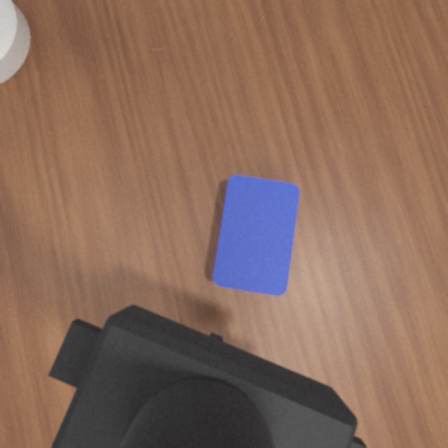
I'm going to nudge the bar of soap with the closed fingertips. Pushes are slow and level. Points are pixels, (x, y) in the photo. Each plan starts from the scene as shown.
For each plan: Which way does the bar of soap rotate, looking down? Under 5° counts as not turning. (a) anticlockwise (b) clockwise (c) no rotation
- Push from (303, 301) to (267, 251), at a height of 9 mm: b
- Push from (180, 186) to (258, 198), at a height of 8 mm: b
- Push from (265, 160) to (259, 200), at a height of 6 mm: c
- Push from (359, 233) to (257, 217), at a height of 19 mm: a
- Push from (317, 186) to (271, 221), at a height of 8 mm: a
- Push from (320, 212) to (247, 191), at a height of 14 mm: a
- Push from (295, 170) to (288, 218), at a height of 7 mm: b
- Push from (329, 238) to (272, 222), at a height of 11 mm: a
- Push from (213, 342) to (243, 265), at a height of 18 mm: c
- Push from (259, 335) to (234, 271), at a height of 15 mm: b
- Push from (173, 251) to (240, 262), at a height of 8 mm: a
